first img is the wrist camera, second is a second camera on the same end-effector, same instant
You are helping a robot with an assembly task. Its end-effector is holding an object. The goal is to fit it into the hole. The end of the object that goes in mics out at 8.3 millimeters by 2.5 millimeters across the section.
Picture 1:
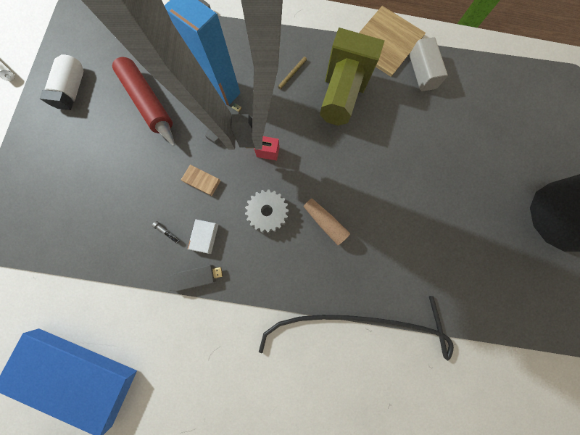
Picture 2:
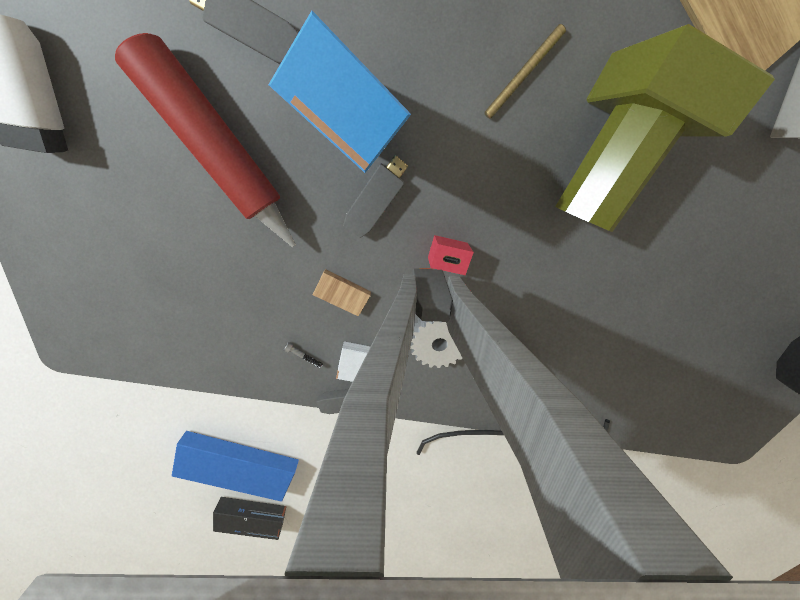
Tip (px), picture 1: (250, 147)
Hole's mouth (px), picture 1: (266, 143)
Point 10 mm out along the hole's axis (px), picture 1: (265, 137)
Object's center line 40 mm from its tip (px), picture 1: (240, 120)
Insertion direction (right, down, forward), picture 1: [-0.01, 0.17, 0.99]
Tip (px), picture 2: (425, 270)
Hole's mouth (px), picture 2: (451, 260)
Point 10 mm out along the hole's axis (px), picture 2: (455, 267)
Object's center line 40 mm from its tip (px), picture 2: (435, 311)
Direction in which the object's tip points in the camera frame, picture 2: [-0.02, -0.50, 0.87]
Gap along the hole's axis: 4 mm
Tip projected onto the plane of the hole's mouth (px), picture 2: (425, 267)
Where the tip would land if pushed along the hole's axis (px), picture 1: (250, 149)
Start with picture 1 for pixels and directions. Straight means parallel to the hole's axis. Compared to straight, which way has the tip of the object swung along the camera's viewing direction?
Away from the camera
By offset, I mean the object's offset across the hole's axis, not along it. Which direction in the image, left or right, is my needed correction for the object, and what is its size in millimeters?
Right, 14 mm
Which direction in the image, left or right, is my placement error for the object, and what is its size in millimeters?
Left, 14 mm
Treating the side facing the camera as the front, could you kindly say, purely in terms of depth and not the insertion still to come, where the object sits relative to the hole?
In front of it
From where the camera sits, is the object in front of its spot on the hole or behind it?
in front
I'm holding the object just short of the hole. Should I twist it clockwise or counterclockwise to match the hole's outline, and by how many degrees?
Clockwise, 10 degrees.
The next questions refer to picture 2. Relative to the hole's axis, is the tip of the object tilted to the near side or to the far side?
Near side
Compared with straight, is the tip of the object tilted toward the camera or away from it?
The tip is tilted 2° toward the camera.
